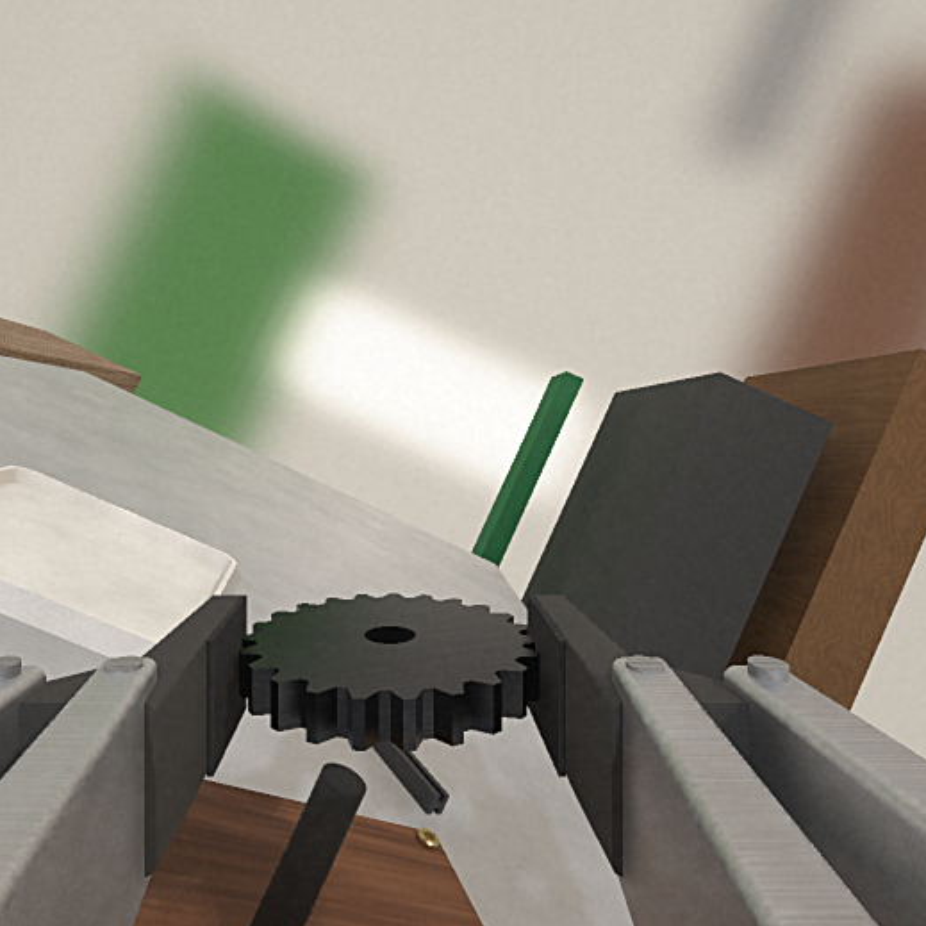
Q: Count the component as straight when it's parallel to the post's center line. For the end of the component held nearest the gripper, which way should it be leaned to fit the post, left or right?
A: right
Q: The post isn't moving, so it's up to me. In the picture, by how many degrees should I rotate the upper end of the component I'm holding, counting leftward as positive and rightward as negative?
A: -24°
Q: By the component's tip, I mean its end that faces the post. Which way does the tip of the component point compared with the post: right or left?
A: Right
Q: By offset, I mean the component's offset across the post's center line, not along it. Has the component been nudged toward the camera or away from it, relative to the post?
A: Toward it
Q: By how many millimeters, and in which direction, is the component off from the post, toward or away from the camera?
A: 2.4 mm toward the camera
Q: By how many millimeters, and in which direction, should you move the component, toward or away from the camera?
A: 2.4 mm away from the camera
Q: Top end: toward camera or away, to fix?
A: away
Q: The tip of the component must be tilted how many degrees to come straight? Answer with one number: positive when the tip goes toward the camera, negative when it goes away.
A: +6°
